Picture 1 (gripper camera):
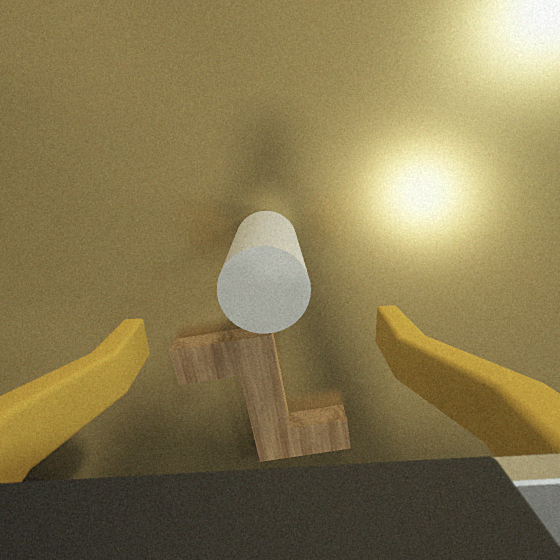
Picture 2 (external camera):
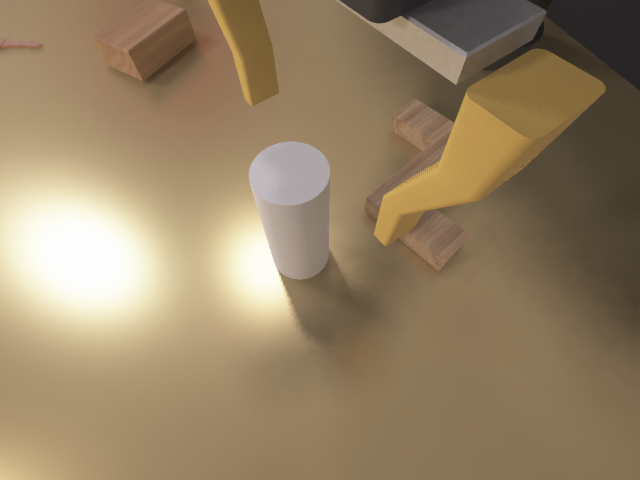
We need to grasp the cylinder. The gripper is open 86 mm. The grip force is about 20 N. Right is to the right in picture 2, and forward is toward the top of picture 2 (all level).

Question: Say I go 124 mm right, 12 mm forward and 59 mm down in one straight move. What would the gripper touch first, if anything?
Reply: Nothing
